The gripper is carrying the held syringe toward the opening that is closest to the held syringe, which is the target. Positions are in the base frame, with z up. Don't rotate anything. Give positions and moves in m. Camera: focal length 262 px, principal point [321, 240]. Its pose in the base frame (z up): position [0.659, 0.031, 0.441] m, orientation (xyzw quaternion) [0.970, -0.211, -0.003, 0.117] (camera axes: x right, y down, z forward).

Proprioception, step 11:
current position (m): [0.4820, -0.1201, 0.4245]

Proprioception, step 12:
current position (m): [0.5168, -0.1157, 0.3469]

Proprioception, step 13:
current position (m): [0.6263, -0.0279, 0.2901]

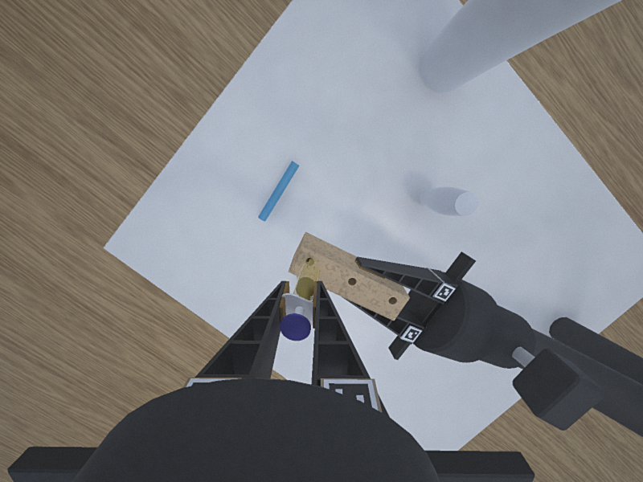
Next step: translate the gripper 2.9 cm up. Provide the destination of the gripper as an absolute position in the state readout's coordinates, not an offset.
[0.6263, -0.0279, 0.3191]

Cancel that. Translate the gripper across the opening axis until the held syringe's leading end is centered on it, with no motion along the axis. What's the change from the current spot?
[-0.0028, -0.0008, -0.0003]
